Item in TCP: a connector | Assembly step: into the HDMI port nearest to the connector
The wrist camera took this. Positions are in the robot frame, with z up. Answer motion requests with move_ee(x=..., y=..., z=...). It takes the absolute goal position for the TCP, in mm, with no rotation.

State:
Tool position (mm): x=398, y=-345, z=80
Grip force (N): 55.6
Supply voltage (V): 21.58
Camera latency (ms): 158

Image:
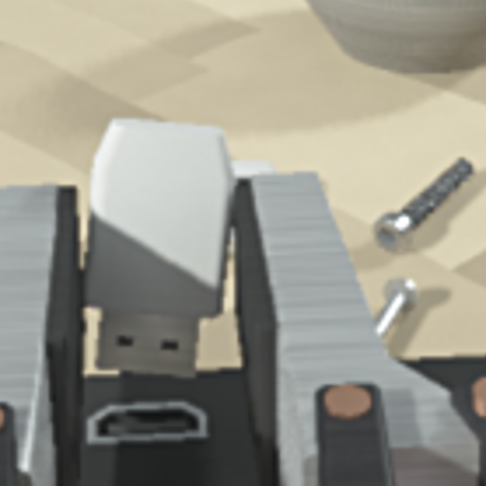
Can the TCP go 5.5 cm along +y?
move_ee(x=398, y=-290, z=80)
